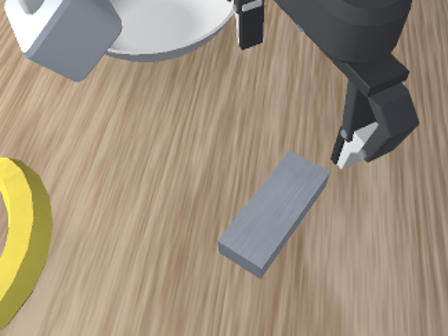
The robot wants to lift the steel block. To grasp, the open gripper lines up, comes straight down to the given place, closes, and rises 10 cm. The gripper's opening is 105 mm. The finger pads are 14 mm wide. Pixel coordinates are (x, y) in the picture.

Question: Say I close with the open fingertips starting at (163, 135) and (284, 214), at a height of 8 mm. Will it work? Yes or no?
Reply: No
